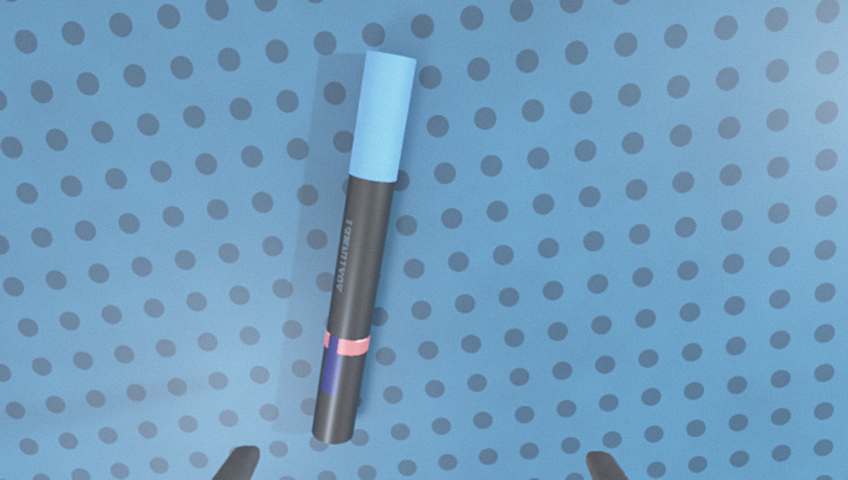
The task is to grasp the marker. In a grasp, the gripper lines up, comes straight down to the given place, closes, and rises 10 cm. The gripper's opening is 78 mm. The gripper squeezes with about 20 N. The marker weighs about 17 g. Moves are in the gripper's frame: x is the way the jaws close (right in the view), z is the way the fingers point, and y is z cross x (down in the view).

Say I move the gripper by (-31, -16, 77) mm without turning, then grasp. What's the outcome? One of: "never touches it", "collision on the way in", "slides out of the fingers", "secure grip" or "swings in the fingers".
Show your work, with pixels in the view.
Open fingertips: (231, 283) and (448, 286)
Their height above the table: 7 mm
Way in: clear.
The fingers overlap it by 9 mm from their tips.
Width at the pads: 16 mm
Once gripped, the pads press on it about 10° from head-on.
Weight: about 17 g
Center of mass: (359, 258), 10 mm horizontally from the middle of where it's gripped
The pads can hold that.
Answer: secure grip

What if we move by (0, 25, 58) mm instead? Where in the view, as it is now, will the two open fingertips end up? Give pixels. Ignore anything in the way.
(310, 413) and (536, 417)

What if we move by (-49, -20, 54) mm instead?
(150, 294) and (394, 298)
